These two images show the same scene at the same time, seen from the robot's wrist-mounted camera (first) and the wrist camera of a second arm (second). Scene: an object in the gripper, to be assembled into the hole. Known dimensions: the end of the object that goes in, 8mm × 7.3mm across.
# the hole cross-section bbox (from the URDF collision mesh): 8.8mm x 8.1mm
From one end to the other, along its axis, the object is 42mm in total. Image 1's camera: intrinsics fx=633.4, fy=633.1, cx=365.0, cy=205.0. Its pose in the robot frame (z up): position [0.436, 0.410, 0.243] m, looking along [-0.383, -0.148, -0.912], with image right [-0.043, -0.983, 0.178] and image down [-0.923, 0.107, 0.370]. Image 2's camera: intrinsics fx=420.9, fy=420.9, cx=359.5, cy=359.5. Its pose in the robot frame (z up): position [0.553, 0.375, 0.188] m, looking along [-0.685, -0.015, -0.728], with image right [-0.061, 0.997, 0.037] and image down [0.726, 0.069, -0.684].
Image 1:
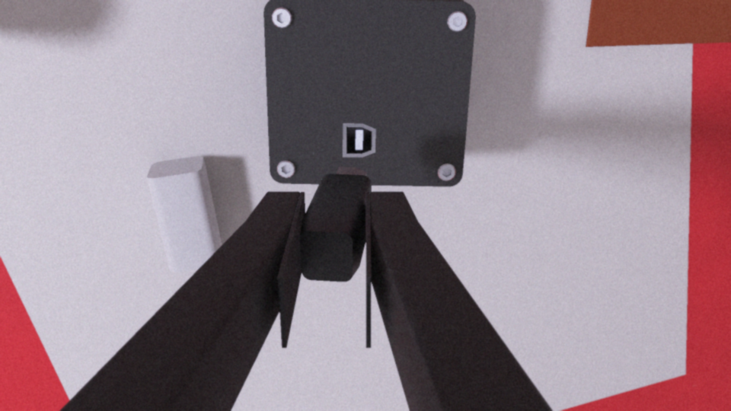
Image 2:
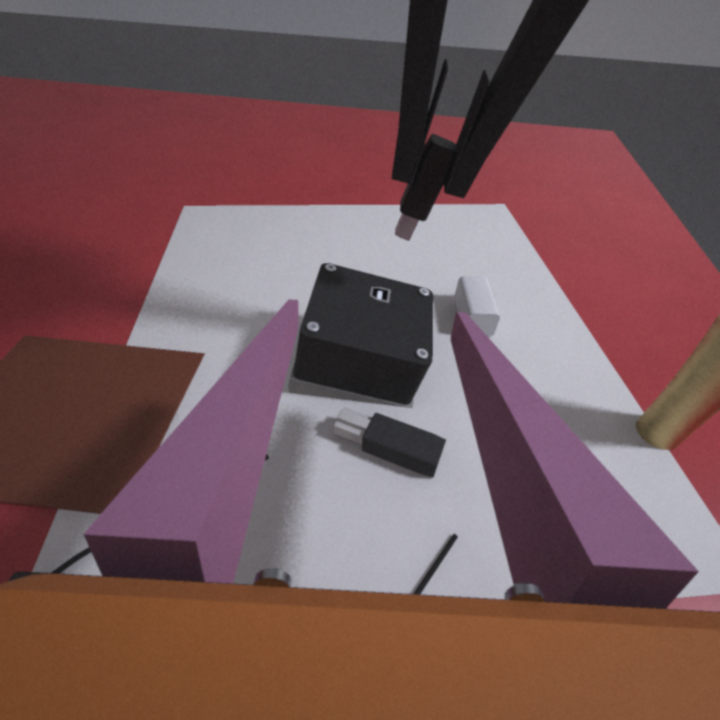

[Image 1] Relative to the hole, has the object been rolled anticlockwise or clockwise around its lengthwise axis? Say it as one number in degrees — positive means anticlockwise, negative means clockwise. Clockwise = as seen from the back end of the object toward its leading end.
1
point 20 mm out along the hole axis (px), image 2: [390, 262]
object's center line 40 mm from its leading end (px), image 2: [441, 147]
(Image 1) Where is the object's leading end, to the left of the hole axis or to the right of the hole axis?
left
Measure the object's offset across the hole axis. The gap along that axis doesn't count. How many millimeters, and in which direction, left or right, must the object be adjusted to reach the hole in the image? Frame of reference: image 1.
1.3 mm, right
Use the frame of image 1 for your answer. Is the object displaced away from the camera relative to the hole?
Yes
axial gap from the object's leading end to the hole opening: 35.1 mm
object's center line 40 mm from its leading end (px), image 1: [328, 252]
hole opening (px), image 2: [380, 293]
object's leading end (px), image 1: [353, 180]
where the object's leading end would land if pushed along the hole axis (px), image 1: [355, 143]
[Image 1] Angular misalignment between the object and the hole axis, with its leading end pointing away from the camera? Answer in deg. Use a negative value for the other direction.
-3
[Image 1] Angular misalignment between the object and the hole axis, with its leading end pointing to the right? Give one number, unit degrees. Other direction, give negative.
6
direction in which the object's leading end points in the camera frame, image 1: [0.11, -0.41, 0.91]
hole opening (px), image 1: [359, 140]
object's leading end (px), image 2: [401, 234]
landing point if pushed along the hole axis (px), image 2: [382, 293]
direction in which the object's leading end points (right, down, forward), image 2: [-0.32, 0.65, 0.69]
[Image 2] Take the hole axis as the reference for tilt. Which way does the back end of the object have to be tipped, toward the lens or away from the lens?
Toward the lens
